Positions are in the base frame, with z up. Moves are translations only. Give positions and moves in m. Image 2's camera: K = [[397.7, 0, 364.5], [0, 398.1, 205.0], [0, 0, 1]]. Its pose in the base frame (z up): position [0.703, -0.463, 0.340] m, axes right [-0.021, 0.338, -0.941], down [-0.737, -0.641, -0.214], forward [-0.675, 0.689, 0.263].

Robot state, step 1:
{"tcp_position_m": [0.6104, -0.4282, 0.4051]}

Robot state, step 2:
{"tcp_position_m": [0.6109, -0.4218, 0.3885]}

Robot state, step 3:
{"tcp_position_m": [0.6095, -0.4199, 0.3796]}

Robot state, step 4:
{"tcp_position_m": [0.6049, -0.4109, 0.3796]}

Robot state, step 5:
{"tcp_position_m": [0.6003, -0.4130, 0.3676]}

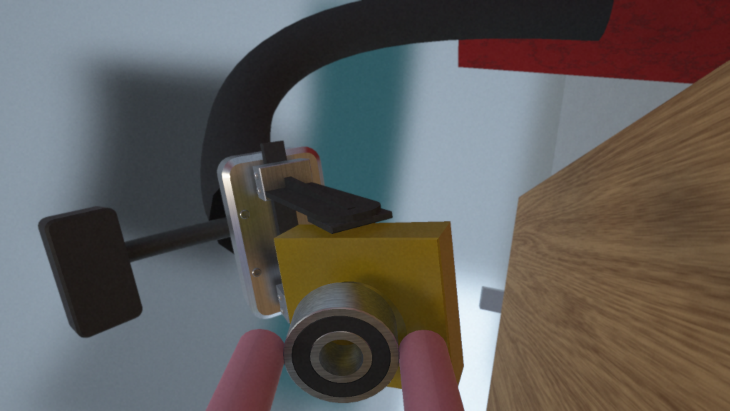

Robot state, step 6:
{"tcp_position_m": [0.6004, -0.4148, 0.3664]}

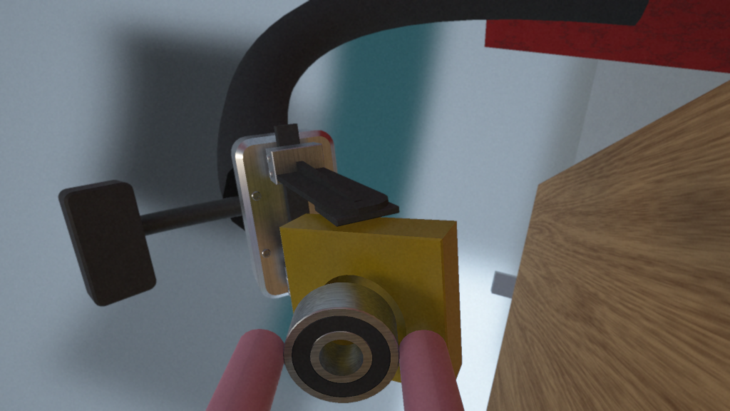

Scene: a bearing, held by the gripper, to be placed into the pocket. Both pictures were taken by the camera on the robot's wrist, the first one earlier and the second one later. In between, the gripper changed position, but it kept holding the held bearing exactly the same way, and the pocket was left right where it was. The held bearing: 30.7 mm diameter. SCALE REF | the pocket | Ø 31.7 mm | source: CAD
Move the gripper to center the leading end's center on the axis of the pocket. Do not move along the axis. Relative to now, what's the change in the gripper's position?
[-0.0031, -0.0014, -0.0003]
